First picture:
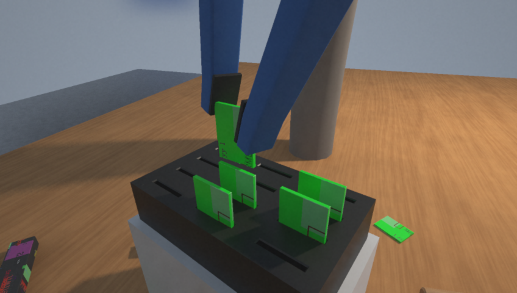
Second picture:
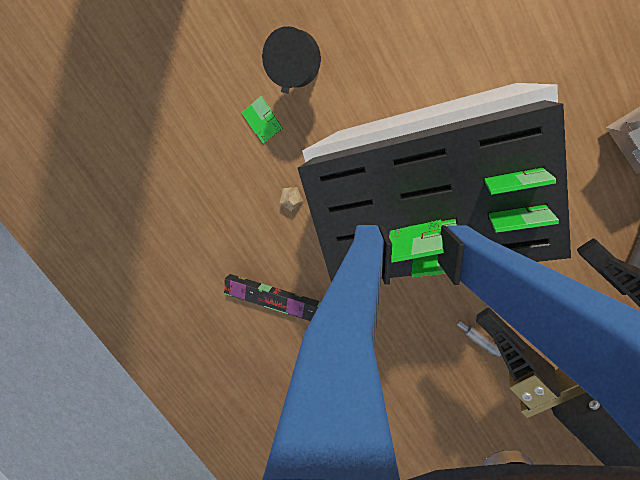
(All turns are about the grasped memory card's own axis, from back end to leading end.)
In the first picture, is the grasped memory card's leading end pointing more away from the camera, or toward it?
away
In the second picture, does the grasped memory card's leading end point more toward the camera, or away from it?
away
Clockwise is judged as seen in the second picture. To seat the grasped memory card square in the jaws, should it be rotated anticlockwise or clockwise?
clockwise
